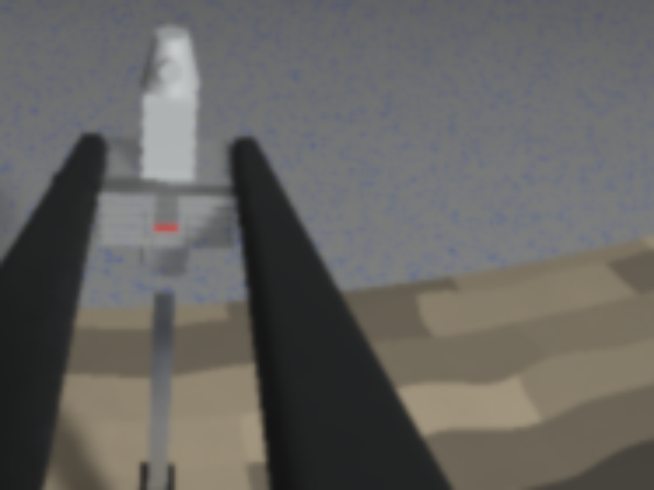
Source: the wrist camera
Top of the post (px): (163, 302)
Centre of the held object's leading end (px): (165, 255)
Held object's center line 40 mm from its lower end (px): (171, 60)
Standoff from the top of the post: 10.8 mm
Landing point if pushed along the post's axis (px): (163, 301)
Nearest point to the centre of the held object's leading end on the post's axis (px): (165, 255)
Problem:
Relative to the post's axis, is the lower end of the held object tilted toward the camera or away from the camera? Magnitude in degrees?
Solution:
0 degrees
